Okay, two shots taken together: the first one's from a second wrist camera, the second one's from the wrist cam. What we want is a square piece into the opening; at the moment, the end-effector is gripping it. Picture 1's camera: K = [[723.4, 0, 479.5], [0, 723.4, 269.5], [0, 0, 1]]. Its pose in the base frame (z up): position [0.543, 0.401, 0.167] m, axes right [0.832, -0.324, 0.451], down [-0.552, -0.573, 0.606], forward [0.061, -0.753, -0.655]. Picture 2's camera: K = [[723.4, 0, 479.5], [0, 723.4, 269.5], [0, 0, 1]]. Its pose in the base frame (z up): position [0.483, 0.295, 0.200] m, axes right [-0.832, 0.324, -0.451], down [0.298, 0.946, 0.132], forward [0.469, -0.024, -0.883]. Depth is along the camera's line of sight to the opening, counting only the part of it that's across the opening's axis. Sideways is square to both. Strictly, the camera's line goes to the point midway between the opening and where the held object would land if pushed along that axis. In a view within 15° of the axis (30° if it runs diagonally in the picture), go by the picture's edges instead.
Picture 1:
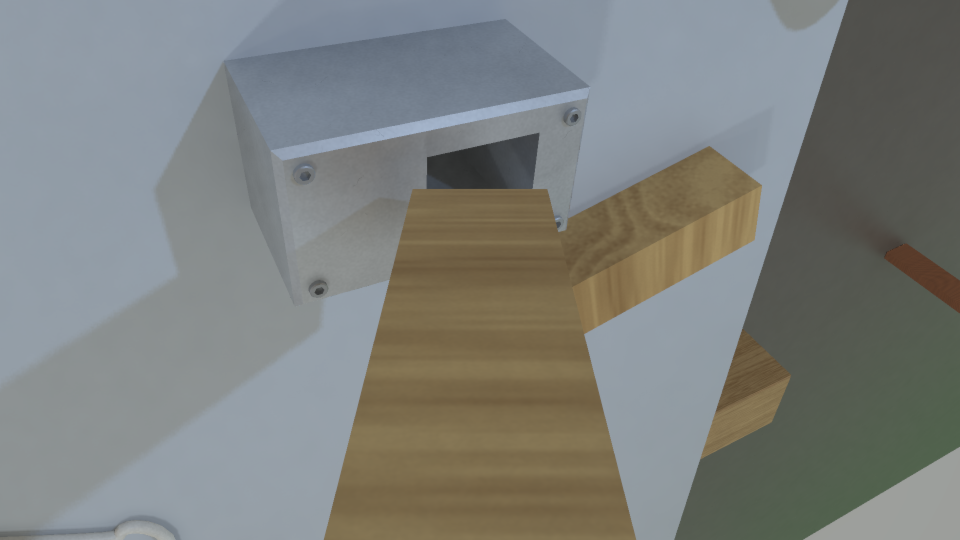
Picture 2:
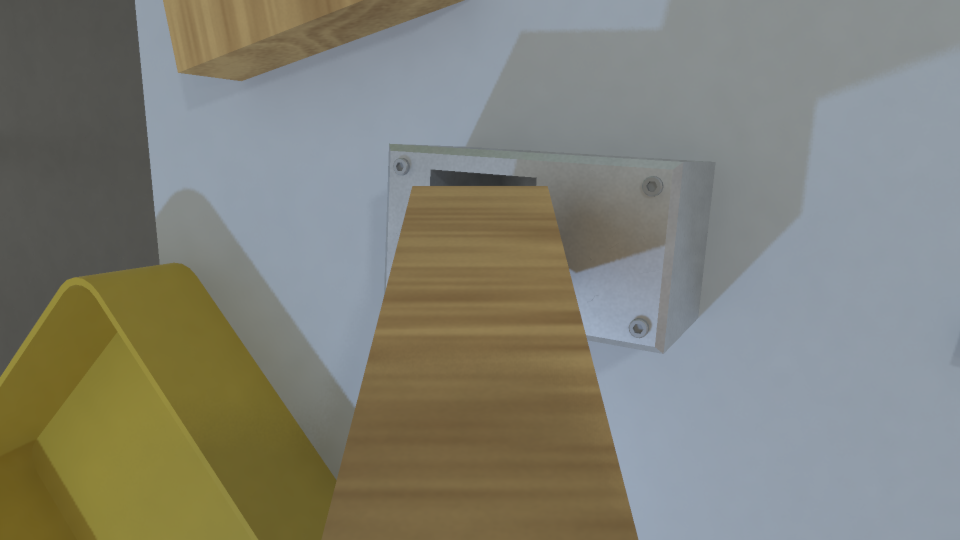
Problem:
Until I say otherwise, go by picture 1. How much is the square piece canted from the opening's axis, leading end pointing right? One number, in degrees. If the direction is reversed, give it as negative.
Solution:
13
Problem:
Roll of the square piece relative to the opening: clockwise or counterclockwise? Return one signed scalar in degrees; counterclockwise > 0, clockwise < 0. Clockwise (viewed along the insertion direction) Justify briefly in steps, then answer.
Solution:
Across its leading end, its midline runs from (415, 250) to (544, 250)
Matched to the opening, that would run from (415, 251) to (544, 250)
So it's rolled about 1° clockwise
=> -1
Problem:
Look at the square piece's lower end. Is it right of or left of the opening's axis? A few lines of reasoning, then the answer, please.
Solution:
Leading end at (479, 250), opening at (481, 196)
Gap along the axis ≈ 18.7 mm
Pushed straight in, it lands at (443, 203)
Its miss has a component of 33.9 px left
Scale that way ≈ 4.26 px/mm
Offset = 33.9 / 4.26 = 8.0 mm
=> Left
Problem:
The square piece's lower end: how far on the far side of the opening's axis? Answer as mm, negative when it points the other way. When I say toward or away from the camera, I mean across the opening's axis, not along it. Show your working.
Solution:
Picture 1: leading end at (479, 250), opening at (481, 196)
Picture 2: leading end at (480, 247), opening at (478, 232)
Let g be the gap along the axis, d the offset away from picture 1's camera, and s the offset to the right in picture 1
s ≈ -8.0 mm
In picture 1 it looks 8.7 mm out along the axis: 0.7 g + 0.71 d + 0.02 s = 8.7
In picture 2 it looks 3.3 mm across the axis (down is positive): -0.96 d + 0.29 s = 3.3
Solving: g = 18.6 mm, d = -5.9 mm
=> -5.9
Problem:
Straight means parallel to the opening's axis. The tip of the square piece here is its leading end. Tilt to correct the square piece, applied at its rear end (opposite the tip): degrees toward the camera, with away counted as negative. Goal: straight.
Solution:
-29°
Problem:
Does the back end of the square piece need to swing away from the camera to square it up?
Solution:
Yes
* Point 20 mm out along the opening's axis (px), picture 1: (522, 245)
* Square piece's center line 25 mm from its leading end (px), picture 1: (479, 306)
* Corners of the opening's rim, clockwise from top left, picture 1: (426, 157), (539, 132), (527, 229), (426, 257)
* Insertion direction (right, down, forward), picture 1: [-0.45, -0.61, 0.66]
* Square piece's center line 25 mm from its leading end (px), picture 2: (480, 302)
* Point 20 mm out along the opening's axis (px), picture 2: (437, 240)
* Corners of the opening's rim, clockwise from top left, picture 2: (430, 169), (536, 177), (528, 298), (425, 281)
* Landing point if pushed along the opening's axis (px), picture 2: (515, 239)
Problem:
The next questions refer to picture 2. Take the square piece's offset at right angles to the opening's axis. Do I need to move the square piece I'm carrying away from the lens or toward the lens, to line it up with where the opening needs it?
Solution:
I need to move it away from the lens.
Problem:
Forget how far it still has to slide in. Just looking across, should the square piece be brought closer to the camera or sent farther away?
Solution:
farther away
